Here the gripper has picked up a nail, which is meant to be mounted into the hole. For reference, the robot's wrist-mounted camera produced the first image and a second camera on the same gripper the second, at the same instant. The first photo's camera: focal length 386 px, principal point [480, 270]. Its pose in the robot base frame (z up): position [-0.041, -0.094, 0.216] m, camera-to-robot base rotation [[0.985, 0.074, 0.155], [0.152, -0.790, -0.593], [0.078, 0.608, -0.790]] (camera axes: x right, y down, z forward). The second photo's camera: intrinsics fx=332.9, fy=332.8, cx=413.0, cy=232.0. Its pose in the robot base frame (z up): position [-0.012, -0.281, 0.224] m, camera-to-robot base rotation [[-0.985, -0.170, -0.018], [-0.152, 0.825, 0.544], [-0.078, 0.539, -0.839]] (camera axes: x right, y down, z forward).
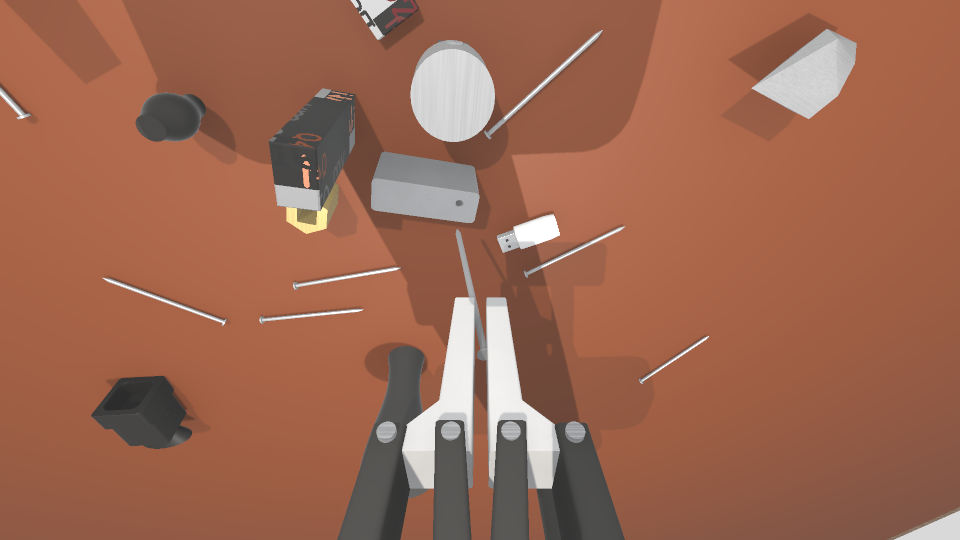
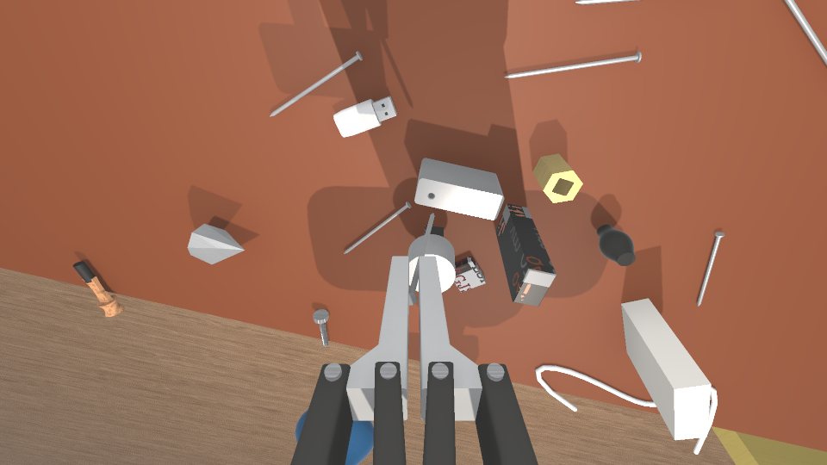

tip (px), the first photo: [457, 229]
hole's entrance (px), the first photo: [459, 203]
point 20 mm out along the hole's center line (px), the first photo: [460, 223]
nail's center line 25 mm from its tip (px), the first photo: [464, 262]
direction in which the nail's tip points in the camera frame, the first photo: [-0.17, -0.64, 0.75]
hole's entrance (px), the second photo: [431, 196]
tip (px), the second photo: [433, 213]
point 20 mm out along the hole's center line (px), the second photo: [430, 211]
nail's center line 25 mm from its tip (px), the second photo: [427, 234]
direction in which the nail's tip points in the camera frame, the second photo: [0.17, -0.49, 0.86]
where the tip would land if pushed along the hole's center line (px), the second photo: [434, 194]
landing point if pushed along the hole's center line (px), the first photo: [455, 205]
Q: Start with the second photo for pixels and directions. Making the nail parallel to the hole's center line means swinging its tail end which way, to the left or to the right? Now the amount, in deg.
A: 5° right
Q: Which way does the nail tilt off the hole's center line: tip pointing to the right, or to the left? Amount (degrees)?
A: 5° right
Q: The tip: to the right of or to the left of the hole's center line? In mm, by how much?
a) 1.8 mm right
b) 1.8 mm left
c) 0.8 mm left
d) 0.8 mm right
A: a
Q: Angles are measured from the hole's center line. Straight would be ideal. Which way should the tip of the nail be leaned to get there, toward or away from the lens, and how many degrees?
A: Toward the lens, 3°
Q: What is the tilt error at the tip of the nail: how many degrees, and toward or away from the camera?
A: 3° away from the camera
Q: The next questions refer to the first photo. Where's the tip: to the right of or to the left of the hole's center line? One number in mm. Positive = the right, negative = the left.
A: -1.8
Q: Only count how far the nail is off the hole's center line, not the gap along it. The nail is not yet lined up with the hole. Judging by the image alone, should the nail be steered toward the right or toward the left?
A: Toward the right
